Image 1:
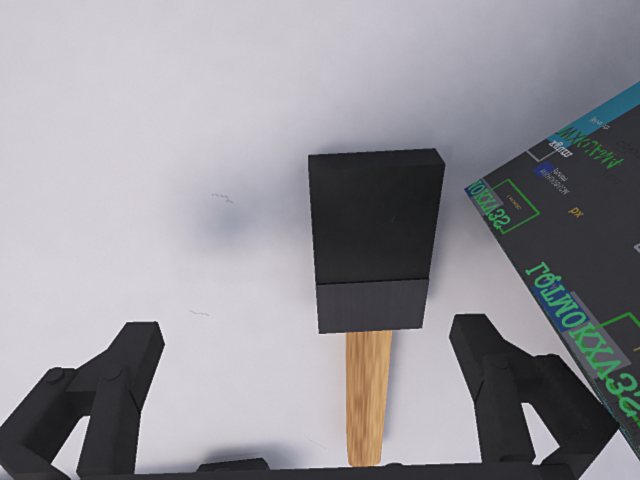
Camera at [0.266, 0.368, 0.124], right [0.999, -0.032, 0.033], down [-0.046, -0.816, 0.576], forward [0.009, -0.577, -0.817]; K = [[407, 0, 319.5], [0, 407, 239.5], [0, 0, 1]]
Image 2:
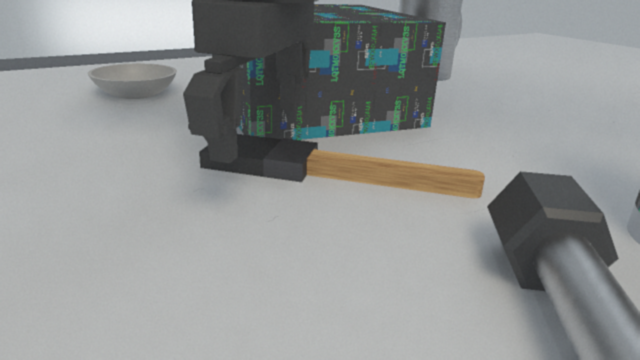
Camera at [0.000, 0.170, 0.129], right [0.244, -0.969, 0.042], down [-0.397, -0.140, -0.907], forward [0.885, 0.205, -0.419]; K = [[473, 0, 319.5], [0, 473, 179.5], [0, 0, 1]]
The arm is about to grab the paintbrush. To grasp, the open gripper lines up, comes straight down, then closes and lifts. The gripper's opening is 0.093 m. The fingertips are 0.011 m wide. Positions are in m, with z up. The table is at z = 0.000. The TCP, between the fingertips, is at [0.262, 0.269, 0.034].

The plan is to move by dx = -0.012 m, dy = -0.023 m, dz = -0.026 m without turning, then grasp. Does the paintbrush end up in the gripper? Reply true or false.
false

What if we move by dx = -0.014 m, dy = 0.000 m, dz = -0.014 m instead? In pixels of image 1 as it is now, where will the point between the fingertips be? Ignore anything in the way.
[267, 302]
